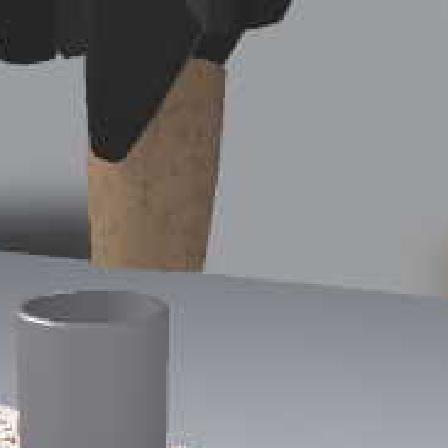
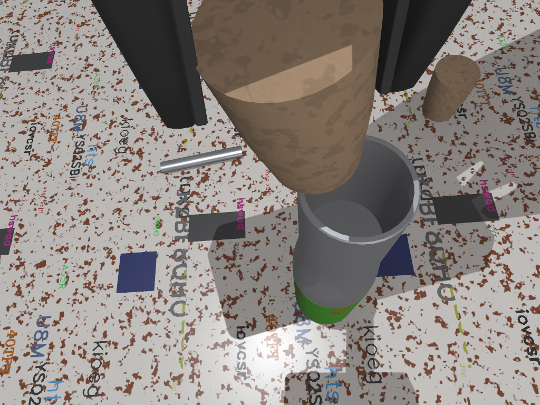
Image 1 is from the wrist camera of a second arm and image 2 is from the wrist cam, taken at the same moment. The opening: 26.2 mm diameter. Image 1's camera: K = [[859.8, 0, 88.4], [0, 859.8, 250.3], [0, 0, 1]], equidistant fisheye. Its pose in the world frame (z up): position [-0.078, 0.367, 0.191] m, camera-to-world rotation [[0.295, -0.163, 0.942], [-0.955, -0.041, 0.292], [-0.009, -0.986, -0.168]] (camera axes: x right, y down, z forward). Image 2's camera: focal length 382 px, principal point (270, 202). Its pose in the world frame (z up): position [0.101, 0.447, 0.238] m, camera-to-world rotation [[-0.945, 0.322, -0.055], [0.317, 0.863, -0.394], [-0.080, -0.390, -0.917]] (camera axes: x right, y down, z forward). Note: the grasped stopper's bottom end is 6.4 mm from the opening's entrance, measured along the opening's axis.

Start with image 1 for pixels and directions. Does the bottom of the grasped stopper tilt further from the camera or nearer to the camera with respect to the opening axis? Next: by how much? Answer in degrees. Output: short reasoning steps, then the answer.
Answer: If it were straight, the grasped stopper would be seen about 79° from end-on
It's seen about 87° from end-on
Its top leans 87 - 79 = 8° further from the camera, so its bottom points nearer to the camera
Answer: 8° nearer

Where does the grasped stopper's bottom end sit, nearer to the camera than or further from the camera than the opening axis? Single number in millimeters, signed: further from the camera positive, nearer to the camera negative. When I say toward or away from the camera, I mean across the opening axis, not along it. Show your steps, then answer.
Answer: Image 1: bottom at (147, 267), opening at (91, 306)
Image 2: bottom at (314, 151), opening at (358, 185)
Let g be the gap along the axis, d the offset away from image 1's camera, and s the offset to the right in image 1
s ≈ 10.8 mm
In image 1 it looks 7.3 mm out along the axis: 0.97 g + 0.23 d - 0.01 s = 7.3
In image 2 it looks 4.8 mm out along the axis: 0.45 g - 0.72 d + 0.53 s = 4.8
Solving: g = 6.4 mm, d = 5.3 mm
Answer: 5.3

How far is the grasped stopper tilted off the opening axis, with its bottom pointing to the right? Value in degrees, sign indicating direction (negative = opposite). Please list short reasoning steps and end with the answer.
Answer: Bottom at (147, 267)
20 mm back along its center line: (152, 165)
If it were straight, that would be at (148, 165)
The difference has a component of 5.2 px to the right
At about 5.17 px/mm, that's 5.2 / 5.17 = 1.0 mm
Its top leans asin(1.0 / 20) = 3° that way, so its bottom points to the left
Answer: -3

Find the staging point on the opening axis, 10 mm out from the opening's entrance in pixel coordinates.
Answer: (91, 254)

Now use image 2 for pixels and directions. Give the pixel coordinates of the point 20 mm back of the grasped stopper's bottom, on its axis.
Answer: (301, 101)

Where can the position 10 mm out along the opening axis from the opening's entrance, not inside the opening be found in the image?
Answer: (364, 165)

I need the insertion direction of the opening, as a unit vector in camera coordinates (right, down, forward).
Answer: [0.08, 0.39, 0.92]

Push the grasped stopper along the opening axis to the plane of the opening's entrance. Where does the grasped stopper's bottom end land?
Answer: (313, 164)

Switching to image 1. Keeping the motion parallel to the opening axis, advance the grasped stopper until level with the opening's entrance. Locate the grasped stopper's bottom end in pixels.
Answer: (147, 299)
